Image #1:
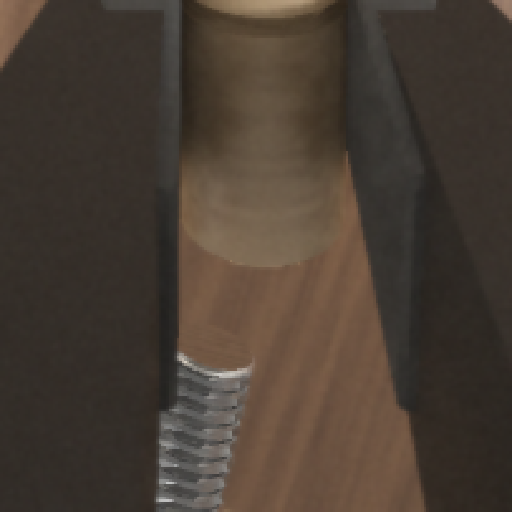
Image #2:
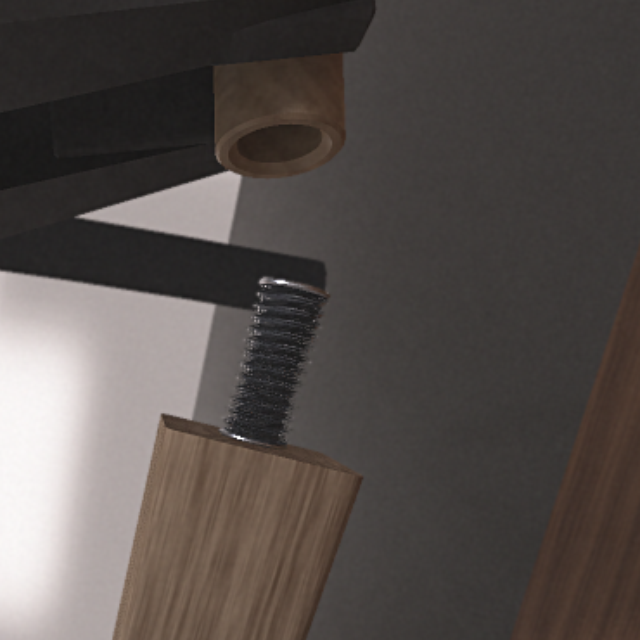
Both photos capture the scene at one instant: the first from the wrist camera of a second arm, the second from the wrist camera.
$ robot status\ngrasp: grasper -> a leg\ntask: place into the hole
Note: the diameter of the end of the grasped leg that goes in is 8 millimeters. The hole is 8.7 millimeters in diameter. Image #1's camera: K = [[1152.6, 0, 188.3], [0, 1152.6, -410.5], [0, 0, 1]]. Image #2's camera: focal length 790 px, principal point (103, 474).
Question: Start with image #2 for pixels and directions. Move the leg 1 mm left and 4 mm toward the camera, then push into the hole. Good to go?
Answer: No. Swing the leg's tail end 17 deg right and 11 deg toward the camera, pivoting on its leading end. Then make that move, and guide it straight in.
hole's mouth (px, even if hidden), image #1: (261, 215)
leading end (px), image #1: (210, 345)
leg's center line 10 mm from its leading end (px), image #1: (181, 473)
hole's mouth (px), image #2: (279, 150)
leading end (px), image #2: (295, 286)
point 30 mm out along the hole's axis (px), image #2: (286, 436)
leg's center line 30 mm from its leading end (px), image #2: (222, 548)
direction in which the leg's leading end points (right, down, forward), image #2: [0.24, -0.96, -0.16]
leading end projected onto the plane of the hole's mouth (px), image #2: (292, 169)
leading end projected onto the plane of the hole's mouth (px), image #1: (211, 198)
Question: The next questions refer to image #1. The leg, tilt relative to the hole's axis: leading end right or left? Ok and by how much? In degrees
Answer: right, 13 deg
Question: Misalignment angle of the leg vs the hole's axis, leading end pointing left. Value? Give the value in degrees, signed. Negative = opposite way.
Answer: -13
